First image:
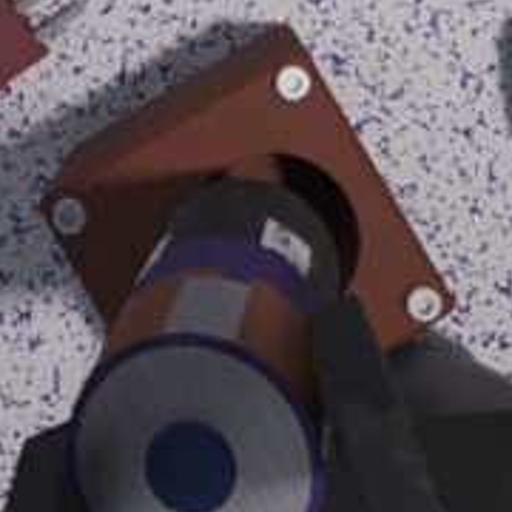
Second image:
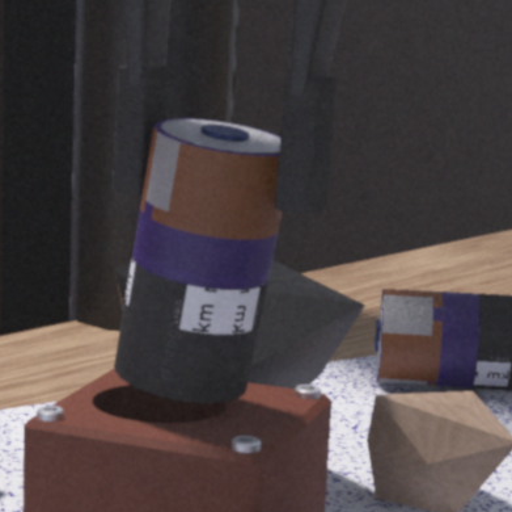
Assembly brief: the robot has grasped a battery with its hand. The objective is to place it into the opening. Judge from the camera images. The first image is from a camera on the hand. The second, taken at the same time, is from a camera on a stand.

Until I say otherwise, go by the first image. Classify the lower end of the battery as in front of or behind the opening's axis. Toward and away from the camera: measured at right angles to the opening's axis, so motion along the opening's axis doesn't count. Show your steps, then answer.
The first image: tip at (248, 266), opening at (272, 241)
The second image: tip at (180, 377), opening at (159, 402)
Let g be the gap along the axis, d the offset away from the first image's camera, and s the offset to the right in the first image
s ≈ -5.1 mm
In the first image it looks 3.7 mm out along the axis: 0.31 g + 0.95 d + 0.04 s = 3.7
In the second image it looks 6.3 mm out along the axis: 0.96 g + 0.2 d + 0.2 s = 6.3
Solving: g = 7.3 mm, d = 1.7 mm
Answer: Behind
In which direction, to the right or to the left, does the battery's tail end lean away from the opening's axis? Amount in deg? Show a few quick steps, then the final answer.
Tip at (248, 266)
50 mm back along its center line: (205, 416)
If it were straight, that would be at (258, 397)
The difference has a component of 55.1 px to the left
At about 7.42 px/mm, that's 55.1 / 7.42 = 7.4 mm
Its tail end leans asin(7.4 / 50) = 9° that way, so its tip points to the right
Answer: Left, 9 degrees
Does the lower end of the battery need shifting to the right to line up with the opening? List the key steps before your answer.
Tip at (248, 266), opening at (272, 241)
Gap along the axis ≈ 7.3 mm
Pushed straight in, it lands at (246, 253)
Its miss has a component of 26.7 px to the left
Scale that way ≈ 5.25 px/mm
Offset = 26.7 / 5.25 = 5.1 mm
Answer: Yes
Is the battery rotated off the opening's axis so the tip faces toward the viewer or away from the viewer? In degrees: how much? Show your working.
Tip at (248, 266)
50 mm back along its center line: (205, 416)
If it were straight, that would be at (258, 397)
The difference has a component of 15.4 px away from the viewer
At about 7.62 px/mm, that's 15.4 / 7.62 = 2.0 mm
Its tail end leans asin(2.0 / 50) = 2° that way, so its tip points toward the viewer
Answer: Toward, 2 degrees
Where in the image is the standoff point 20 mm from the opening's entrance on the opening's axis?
(278, 279)
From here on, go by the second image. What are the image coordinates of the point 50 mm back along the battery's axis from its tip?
(216, 181)
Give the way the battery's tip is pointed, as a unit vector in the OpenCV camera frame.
[-0.13, 0.93, 0.35]
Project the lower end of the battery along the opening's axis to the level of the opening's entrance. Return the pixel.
(179, 406)
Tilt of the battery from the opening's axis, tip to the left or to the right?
Left
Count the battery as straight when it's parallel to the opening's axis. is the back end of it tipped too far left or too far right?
right
